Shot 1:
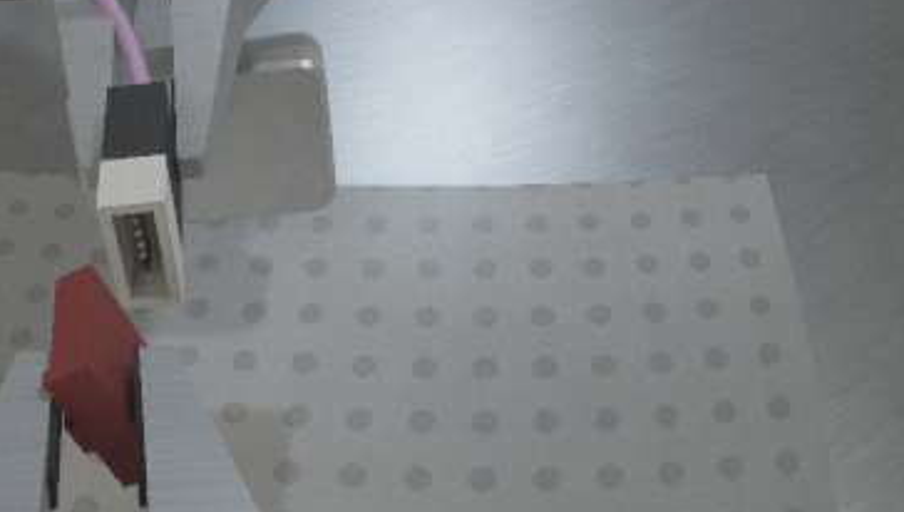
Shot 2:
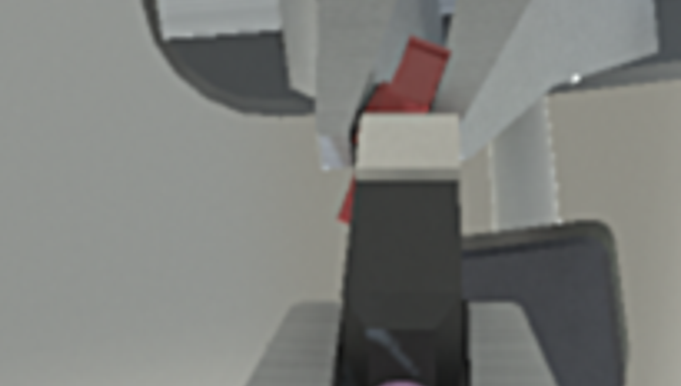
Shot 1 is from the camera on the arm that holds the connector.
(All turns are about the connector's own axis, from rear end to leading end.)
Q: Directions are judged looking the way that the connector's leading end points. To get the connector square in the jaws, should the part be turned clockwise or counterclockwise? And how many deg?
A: clockwise, 27 degrees
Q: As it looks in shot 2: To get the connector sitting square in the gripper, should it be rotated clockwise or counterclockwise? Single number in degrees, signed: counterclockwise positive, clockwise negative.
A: 27
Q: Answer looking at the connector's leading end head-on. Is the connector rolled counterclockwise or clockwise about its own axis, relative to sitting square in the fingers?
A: clockwise
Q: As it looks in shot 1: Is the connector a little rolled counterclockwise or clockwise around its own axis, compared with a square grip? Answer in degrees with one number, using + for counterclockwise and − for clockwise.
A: 27
